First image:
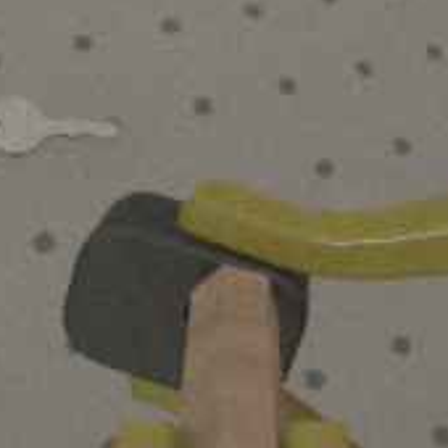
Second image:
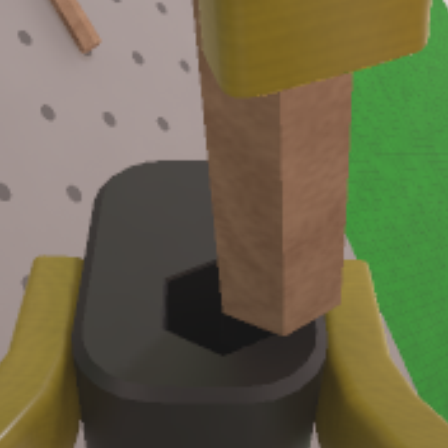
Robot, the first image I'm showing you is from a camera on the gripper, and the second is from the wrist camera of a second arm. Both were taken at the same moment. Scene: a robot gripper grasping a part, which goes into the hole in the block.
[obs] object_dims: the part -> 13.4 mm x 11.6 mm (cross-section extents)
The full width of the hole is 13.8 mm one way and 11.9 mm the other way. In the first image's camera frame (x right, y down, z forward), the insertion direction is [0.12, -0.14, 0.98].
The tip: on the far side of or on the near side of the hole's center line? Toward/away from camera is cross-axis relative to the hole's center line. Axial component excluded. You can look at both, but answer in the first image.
Near side
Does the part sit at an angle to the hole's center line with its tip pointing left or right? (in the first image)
Left
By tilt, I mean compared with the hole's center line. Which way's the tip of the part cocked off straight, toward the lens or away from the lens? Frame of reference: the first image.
Toward
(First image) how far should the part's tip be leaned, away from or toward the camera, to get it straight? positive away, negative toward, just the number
+5°
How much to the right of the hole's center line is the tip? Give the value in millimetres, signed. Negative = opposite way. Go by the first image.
0
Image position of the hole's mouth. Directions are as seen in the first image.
(226, 323)
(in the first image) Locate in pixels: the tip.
(234, 302)
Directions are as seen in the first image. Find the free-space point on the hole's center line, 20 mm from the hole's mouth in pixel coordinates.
(210, 385)
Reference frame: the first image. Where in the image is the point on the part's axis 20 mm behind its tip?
(233, 378)
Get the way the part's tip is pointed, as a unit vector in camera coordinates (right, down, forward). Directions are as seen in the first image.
[0.02, -0.25, 0.97]
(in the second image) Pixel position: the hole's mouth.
(223, 304)
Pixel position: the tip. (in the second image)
(279, 282)
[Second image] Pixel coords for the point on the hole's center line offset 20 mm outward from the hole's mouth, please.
(229, 155)
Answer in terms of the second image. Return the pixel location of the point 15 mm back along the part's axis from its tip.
(277, 184)
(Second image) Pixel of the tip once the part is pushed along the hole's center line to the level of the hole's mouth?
(277, 303)
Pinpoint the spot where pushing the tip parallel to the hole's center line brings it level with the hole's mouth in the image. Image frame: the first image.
(236, 293)
